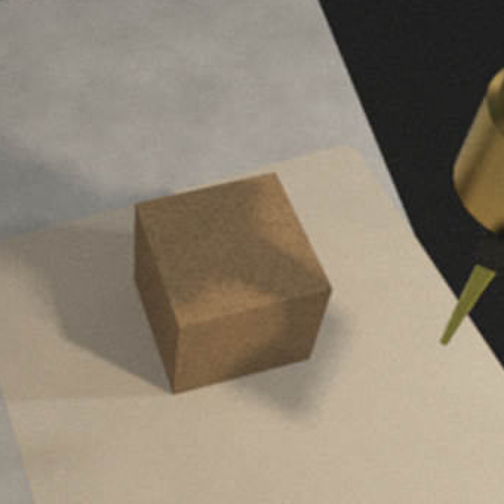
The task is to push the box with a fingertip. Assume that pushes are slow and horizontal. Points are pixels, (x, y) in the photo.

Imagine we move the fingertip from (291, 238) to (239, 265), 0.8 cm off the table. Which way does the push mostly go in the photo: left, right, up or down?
left

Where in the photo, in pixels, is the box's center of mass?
(224, 283)

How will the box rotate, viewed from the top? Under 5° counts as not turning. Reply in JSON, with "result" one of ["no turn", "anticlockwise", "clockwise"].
{"result": "anticlockwise"}
